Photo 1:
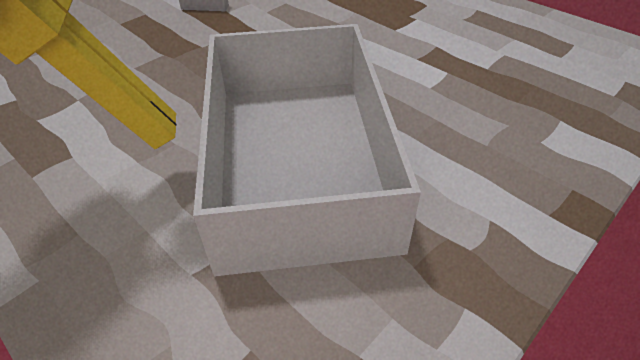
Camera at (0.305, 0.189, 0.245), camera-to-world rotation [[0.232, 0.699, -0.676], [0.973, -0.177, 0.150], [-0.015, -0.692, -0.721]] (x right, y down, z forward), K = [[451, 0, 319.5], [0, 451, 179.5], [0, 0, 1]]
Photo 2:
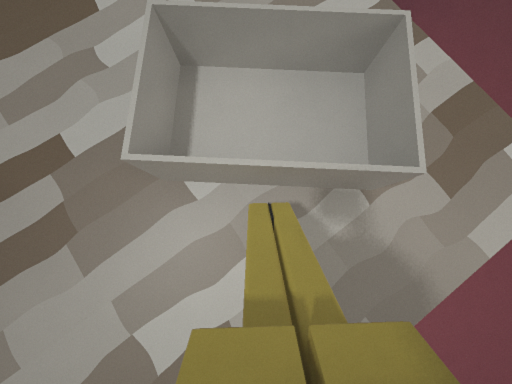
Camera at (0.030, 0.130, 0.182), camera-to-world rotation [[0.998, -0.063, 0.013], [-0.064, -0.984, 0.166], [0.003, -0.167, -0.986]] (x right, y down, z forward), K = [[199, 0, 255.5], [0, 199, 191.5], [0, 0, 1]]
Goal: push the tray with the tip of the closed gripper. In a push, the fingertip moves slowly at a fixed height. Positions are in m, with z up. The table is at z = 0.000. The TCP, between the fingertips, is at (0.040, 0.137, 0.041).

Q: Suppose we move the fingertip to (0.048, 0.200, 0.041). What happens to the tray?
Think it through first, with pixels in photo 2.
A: The push goes from (269, 214) to (273, 131).
In photo 2, it goes mostly up.
The center of mass is at (271, 111). Projected to the push's height, it's at (273, 97).
The push's line passes through the center of mass.
Pushing up, through the center of mass, slides it with almost no turn.
Answer: It slides along with almost no turn.

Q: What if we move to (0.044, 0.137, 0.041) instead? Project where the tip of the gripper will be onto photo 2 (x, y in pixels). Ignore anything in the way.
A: (275, 214)

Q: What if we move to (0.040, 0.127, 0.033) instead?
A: (269, 228)

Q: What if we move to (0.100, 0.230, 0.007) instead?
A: (322, 115)

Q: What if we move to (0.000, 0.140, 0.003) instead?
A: (221, 216)

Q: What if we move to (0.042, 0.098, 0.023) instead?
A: (273, 267)

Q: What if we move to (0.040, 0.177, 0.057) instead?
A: (266, 153)
